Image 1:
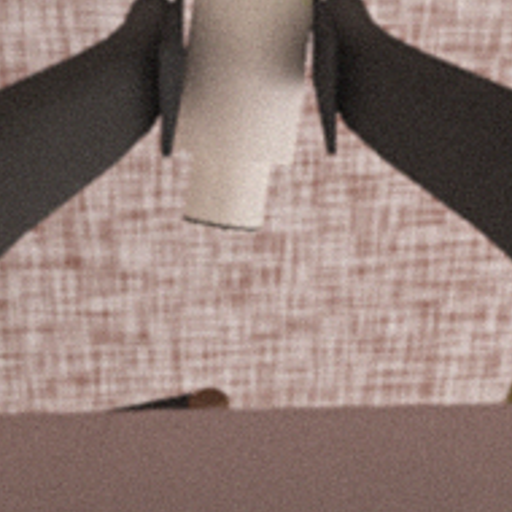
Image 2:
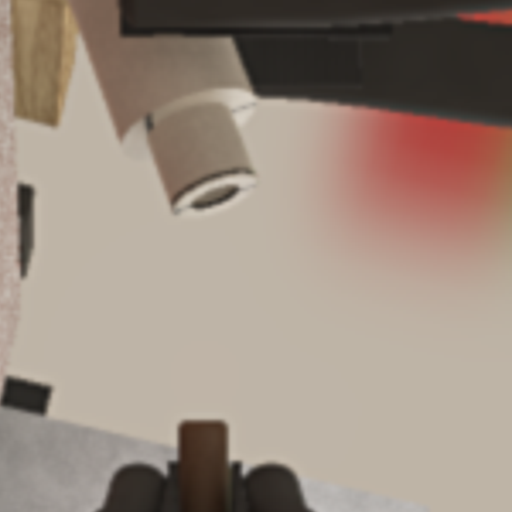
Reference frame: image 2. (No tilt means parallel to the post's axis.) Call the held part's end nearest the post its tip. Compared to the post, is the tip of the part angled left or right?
Right.
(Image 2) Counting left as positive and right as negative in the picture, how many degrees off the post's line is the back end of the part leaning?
19°
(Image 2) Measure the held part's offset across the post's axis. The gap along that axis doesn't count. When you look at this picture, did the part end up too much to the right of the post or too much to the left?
right
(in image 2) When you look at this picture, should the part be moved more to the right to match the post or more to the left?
left
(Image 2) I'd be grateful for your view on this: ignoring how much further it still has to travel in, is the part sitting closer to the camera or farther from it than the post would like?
farther
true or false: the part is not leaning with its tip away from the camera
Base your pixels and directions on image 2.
true
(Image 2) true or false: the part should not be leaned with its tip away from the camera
false
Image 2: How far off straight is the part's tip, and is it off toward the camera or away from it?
8°, toward the camera
